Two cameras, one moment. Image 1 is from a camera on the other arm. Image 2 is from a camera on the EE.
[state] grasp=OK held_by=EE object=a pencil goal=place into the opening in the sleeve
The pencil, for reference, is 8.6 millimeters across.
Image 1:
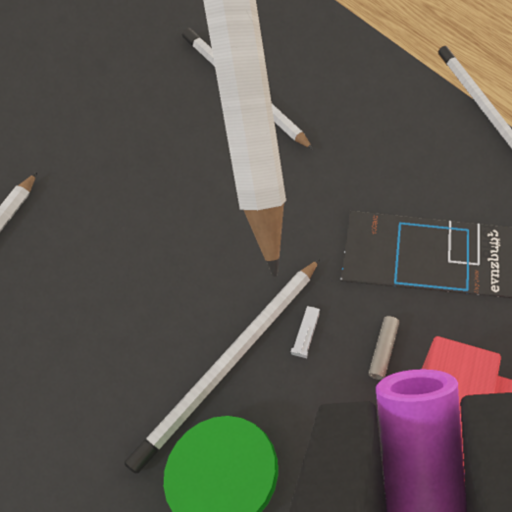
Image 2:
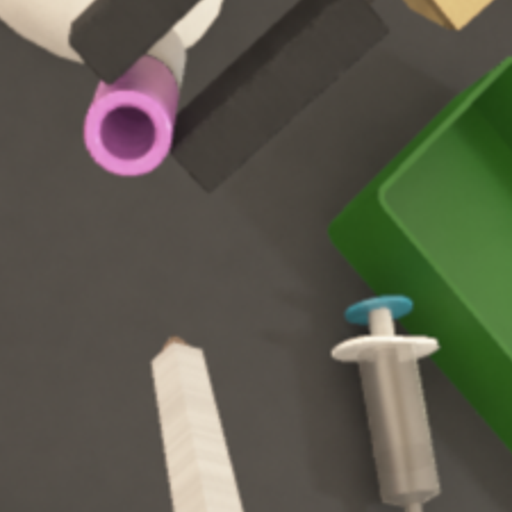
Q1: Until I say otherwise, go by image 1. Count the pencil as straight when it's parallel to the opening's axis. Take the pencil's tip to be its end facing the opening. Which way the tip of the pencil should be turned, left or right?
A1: It should be turned to the left.

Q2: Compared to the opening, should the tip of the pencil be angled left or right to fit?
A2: Left.

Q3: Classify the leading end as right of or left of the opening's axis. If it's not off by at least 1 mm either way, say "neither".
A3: Left

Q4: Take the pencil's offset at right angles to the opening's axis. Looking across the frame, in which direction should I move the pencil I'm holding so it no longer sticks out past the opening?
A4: To the right.

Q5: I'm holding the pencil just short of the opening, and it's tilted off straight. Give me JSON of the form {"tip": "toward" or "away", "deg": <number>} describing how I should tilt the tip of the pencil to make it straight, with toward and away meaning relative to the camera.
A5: {"tip": "toward", "deg": 9}

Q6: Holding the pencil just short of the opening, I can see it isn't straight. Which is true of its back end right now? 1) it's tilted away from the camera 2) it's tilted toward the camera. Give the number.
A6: 2

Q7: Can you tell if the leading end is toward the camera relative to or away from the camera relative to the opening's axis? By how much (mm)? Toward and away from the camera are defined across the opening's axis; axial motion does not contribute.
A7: Away, 15.7 mm

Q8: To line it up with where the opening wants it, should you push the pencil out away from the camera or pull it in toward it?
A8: Pull in
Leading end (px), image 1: (275, 275)
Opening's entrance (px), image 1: (416, 382)
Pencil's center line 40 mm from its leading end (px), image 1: (238, 52)
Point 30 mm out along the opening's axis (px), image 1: (402, 204)
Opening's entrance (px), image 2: (127, 134)
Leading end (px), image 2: (173, 337)
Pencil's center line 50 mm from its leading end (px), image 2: (202, 478)
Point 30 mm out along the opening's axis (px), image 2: (109, 198)
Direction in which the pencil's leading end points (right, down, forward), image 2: [-0.11, -0.38, 0.92]
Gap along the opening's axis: 18.0 mm
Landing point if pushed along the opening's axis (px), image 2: (178, 291)
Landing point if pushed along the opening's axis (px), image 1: (285, 368)
